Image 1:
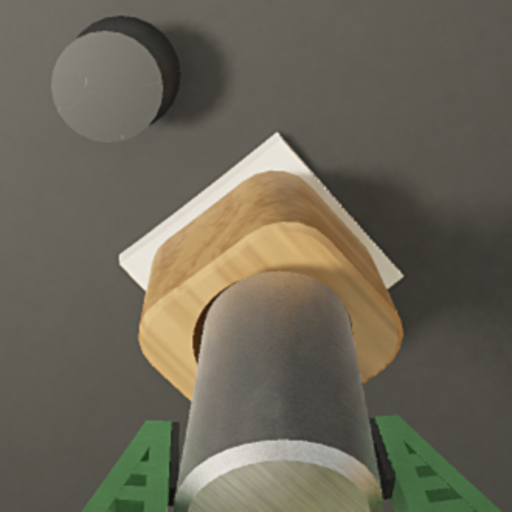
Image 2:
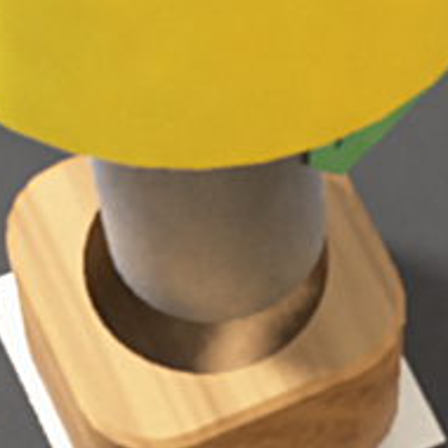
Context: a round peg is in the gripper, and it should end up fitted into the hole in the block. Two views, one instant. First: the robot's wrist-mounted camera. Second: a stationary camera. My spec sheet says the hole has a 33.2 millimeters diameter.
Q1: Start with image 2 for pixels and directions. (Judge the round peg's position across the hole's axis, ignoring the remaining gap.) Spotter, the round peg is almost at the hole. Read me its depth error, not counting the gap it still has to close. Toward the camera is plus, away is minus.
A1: -3.6 mm
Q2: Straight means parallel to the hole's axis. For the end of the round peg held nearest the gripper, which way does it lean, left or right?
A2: left
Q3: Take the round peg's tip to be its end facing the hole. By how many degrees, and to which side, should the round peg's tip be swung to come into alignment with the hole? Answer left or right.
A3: 3 degrees, left
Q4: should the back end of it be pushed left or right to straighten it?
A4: right
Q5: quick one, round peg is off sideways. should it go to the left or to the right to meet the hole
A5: to the left
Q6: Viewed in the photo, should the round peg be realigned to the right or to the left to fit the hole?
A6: Left
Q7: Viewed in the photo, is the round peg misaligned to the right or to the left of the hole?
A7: Right
